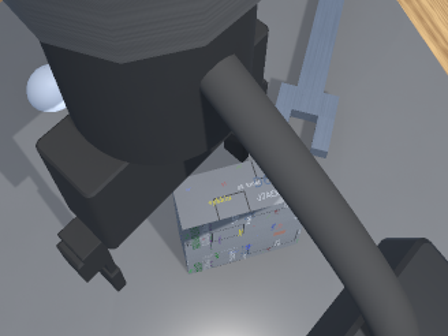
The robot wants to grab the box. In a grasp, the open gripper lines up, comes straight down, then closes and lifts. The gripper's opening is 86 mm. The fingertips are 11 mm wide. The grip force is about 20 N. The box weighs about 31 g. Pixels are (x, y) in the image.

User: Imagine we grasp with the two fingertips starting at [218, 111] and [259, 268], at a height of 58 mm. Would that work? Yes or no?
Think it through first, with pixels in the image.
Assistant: Way in: clear.
The fingers overlap it by 22 mm from their tips.
Width at the pads: 27 mm
Once gripped, the pads press on it head-on.
Weight: about 31 g
Center of mass: [239, 215], 1 mm horizontally from the middle of where it's gripped
The pads can hold that.
Answer: Yes
